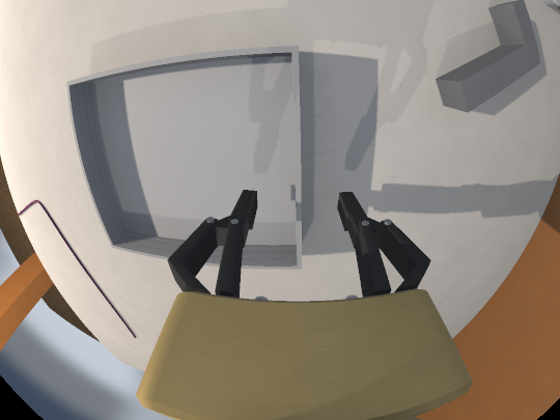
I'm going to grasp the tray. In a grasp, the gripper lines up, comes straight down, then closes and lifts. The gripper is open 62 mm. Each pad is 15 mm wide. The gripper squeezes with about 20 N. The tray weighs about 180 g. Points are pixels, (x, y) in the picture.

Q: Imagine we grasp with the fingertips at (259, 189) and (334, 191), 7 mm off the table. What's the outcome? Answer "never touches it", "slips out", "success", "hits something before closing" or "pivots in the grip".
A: success
